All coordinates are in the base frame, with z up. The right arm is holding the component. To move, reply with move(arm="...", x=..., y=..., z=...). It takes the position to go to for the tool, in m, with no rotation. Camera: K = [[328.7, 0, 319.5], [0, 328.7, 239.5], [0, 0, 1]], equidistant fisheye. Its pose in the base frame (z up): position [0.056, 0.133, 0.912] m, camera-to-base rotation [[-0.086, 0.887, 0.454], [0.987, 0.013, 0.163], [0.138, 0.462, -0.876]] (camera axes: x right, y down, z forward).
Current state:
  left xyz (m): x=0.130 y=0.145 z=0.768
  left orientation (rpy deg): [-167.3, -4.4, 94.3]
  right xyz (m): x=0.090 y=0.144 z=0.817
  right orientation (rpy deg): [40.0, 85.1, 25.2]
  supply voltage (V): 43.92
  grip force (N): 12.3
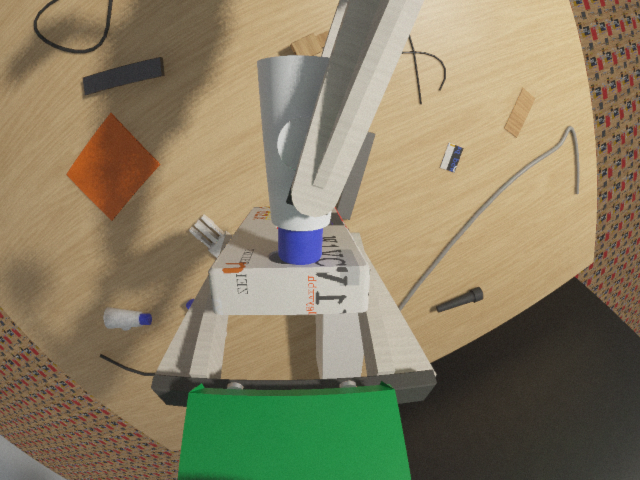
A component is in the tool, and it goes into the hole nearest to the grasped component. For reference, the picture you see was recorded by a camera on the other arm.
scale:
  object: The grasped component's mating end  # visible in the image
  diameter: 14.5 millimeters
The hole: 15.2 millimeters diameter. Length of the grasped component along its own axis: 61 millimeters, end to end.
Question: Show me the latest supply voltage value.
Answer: 43.92 V
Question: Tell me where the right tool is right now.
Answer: x=0.090 y=0.144 z=0.817
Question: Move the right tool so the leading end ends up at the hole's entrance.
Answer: move(arm="right", x=0.092, y=0.141, z=0.814)
